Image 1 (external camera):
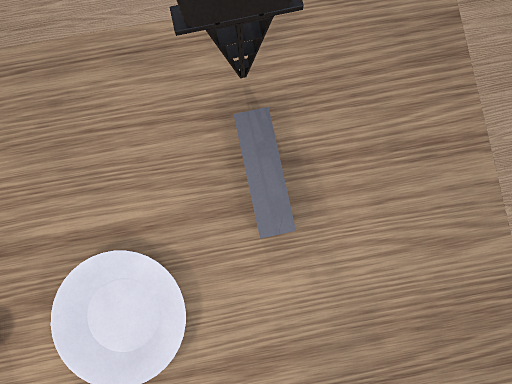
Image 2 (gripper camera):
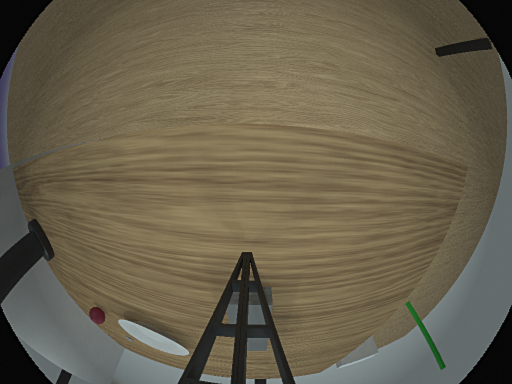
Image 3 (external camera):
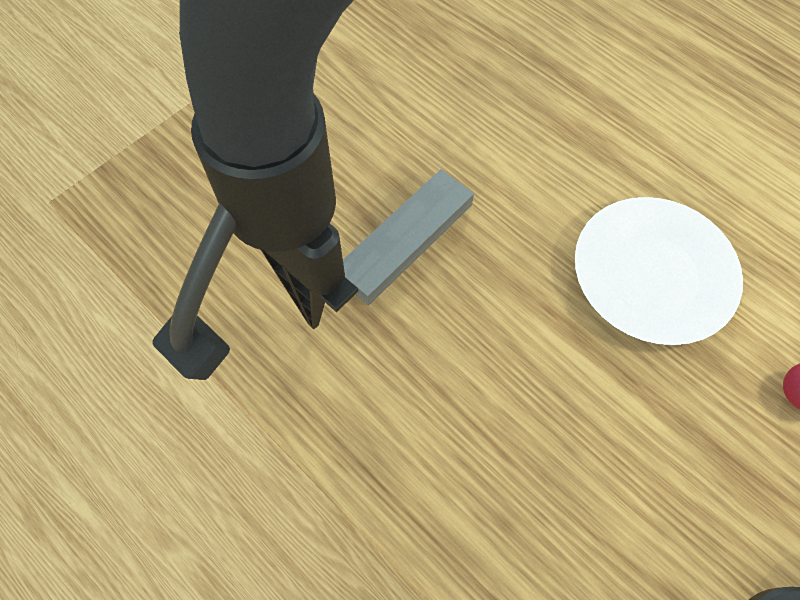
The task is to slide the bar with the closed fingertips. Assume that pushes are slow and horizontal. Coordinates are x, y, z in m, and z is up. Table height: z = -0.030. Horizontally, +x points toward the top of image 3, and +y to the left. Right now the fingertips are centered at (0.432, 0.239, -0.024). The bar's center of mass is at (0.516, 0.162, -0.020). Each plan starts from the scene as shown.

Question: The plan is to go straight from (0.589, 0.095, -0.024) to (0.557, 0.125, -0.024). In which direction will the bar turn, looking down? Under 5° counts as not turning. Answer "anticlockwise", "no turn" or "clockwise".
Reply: no turn

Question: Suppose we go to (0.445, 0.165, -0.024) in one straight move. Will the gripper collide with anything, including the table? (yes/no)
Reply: no

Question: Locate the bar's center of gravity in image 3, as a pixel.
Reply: (405, 235)
